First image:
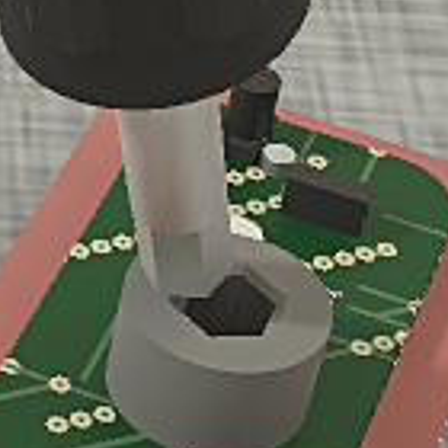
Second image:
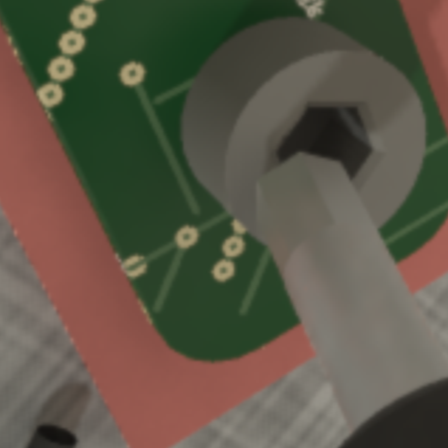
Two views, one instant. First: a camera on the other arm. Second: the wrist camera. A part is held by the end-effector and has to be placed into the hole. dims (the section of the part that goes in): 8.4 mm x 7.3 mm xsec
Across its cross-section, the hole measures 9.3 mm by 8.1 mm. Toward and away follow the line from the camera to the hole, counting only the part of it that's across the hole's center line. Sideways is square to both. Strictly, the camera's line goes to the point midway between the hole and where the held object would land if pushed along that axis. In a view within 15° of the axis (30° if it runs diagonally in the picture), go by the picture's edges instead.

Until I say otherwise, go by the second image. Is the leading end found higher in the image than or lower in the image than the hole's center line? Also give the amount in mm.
lower, 4 mm
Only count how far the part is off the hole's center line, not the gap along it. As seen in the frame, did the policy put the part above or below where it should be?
Below
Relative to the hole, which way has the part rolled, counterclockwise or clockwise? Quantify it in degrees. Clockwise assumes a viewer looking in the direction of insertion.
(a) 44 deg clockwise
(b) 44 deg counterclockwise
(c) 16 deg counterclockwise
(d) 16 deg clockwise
d
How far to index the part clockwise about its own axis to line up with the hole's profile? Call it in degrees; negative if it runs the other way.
-16
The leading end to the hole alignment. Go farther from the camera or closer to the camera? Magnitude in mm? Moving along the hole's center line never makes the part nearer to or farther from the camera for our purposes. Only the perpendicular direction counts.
farther, 2 mm
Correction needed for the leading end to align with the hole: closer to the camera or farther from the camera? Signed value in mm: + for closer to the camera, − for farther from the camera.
-2
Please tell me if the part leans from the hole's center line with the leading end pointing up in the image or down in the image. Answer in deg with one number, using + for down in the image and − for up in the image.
-15
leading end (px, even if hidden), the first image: [188, 268]
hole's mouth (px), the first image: [228, 299]
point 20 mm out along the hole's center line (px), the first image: [271, 126]
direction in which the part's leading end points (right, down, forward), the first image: [0.24, 0.59, 0.77]
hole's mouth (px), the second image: [329, 153]
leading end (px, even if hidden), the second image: [296, 186]
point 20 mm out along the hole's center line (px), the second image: [434, 240]
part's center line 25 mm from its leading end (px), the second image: [400, 398]
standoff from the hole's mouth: 2 mm
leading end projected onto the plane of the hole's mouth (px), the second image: [287, 178]
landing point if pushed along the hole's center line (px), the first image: [184, 285]
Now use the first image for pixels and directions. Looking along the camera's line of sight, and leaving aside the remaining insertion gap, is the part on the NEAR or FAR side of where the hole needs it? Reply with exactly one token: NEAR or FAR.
FAR
